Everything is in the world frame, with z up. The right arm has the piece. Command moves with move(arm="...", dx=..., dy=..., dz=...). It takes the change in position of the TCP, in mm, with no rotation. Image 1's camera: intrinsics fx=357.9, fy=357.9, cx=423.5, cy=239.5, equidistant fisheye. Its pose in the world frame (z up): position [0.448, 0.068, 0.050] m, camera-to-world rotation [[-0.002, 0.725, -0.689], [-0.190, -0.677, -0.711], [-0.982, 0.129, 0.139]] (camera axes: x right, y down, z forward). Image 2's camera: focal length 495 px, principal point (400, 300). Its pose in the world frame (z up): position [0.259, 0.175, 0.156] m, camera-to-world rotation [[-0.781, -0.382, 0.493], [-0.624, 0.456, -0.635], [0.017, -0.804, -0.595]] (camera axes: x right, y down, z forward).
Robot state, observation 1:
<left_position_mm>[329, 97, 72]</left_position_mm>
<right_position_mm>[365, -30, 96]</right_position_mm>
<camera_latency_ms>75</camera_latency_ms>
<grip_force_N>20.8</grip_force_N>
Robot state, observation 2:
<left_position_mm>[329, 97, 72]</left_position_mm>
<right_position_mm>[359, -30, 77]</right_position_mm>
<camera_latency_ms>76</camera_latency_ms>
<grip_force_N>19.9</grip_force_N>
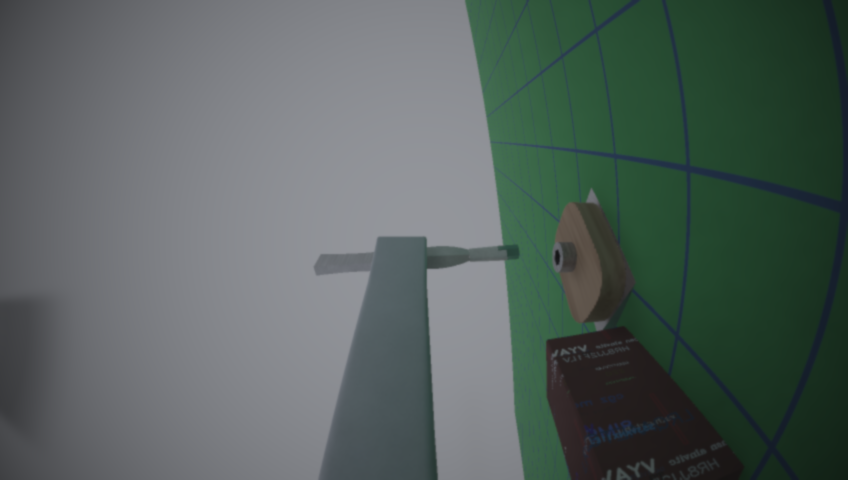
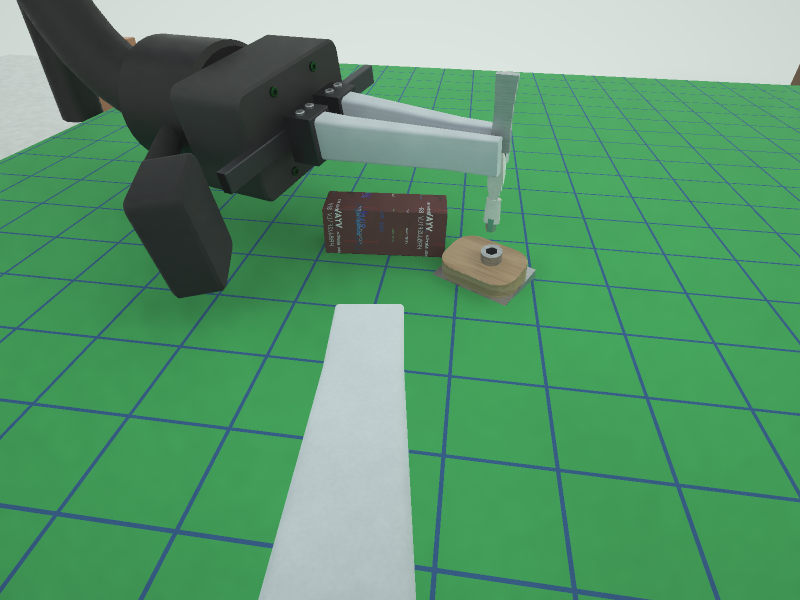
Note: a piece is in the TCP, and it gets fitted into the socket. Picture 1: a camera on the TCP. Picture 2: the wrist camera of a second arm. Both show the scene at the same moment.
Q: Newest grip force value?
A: 19.9 N
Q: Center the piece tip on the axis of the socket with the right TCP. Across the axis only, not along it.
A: move(arm="right", dx=0, dy=-3, dz=1)
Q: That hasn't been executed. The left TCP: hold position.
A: move(arm="left", dx=0, dy=0, dz=0)
